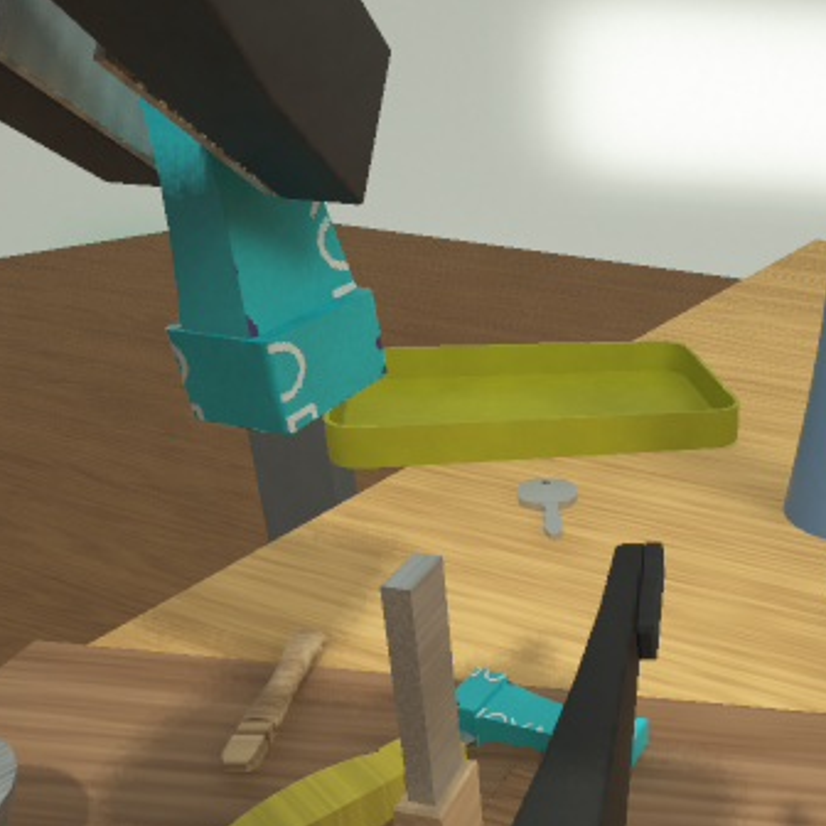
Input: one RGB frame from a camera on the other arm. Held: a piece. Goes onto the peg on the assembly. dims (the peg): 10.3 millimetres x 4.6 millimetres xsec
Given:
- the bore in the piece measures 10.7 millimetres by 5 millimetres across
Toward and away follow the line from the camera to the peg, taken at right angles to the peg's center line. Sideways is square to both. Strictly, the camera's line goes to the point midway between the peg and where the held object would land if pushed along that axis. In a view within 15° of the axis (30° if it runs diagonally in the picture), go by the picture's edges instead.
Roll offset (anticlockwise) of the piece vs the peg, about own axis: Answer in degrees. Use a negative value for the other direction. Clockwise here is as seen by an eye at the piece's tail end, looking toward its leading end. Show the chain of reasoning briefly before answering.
Across its leading end, its midline runs from (250, 388) to (344, 403)
Matched to the peg, that would run from (246, 390) to (347, 400)
So it's rolled about 7° clockwise
Final answer: -7
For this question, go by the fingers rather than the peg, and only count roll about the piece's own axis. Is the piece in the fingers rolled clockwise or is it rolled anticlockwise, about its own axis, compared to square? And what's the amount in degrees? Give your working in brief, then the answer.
Across its leading end, its midline runs from (250, 388) to (344, 403)
Square in the fingers, that would run from (246, 390) to (347, 400)
So it's rolled about 7° clockwise
Final answer: clockwise, 7 degrees
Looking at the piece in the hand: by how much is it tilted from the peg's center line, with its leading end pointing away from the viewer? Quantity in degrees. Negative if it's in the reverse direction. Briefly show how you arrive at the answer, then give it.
If it were straight, the piece would be seen about 72° from end-on
It's seen about 68° from end-on
Its tail end leans 72 - 68 = 4° toward the viewer, so its leading end points away from the viewer
Final answer: 4
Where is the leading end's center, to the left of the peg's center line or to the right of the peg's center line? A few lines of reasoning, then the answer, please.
Leading end at (296, 395), peg at (412, 570)
Gap along the axis ≈ 29.8 mm
Pushed straight on, it lands at (332, 611)
Its miss has a component of 84.3 px to the left
Scale that way ≈ 7.71 px/mm
Offset = 84.3 / 7.71 = 10.9 mm
Final answer: left
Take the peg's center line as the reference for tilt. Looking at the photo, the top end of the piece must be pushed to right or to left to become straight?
right
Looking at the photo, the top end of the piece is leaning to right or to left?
left
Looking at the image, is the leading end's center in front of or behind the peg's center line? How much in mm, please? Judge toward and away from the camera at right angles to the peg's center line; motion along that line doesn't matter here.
in front, 8.2 mm
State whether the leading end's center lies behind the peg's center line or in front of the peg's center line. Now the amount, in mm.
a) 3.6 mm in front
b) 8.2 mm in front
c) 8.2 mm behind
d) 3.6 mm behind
b
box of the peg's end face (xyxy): [379, 551, 442, 590]
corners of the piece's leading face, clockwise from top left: (191, 420), (302, 360), (391, 373), (290, 437)
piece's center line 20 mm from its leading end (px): (251, 218)
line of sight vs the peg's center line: 61 degrees
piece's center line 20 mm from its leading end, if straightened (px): (267, 215)
